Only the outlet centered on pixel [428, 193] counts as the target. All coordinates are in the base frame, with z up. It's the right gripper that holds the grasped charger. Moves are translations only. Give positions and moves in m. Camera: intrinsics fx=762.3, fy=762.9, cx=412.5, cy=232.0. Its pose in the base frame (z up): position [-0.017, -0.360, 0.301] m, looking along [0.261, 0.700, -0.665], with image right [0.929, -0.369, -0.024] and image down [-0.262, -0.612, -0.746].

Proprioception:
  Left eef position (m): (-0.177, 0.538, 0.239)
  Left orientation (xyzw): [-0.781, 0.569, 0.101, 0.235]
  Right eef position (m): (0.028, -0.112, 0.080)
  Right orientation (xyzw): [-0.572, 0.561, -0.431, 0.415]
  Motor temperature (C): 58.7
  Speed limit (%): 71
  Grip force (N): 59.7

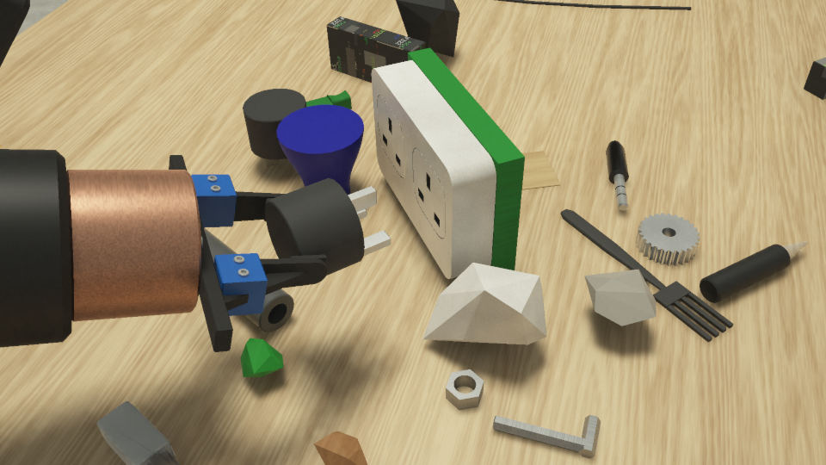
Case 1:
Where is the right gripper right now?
(0.028, -0.112, 0.080)
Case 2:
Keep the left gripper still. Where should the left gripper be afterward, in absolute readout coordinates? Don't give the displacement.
(-0.177, 0.538, 0.239)
